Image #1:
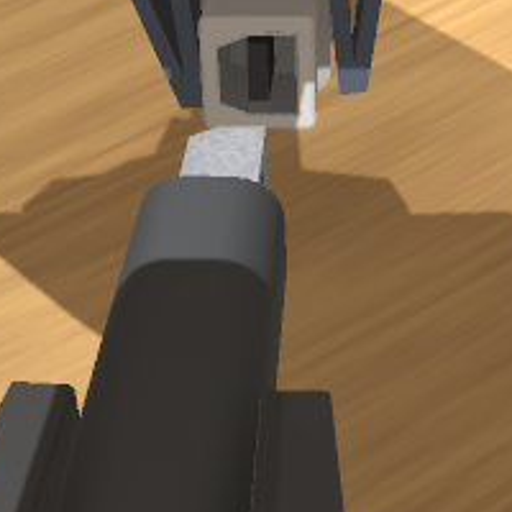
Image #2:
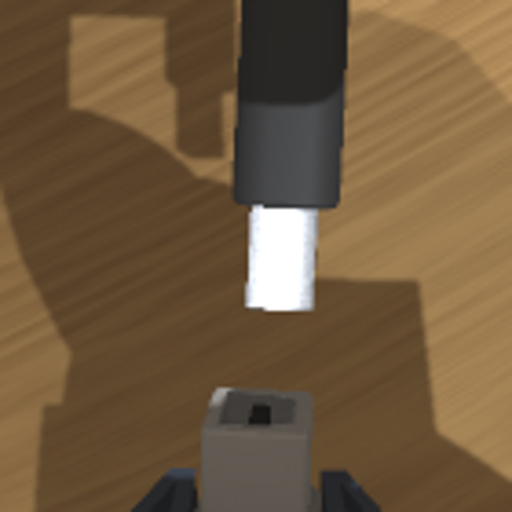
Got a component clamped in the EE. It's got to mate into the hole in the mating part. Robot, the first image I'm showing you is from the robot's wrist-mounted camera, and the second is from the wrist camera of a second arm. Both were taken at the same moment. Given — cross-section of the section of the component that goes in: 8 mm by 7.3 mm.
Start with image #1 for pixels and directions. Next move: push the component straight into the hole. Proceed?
No. Tilt the component's back end 8.1 degrees to the near side, pivoting on its tip. Move the component 1.1 mm right and 4.3 mm to the near side. Then slide it straight in.
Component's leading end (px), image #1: (229, 160)
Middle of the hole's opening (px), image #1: (257, 75)
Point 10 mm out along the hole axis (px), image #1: (250, 113)
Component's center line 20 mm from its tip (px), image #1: (203, 299)
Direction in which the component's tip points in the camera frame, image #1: [0.03, -0.43, 0.90]
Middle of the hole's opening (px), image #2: (259, 410)
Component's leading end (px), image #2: (281, 304)
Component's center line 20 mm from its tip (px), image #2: (290, 134)
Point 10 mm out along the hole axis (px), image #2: (260, 331)
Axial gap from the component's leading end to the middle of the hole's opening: 12.0 mm
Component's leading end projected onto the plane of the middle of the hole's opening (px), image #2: (279, 397)
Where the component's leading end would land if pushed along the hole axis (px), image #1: (240, 110)
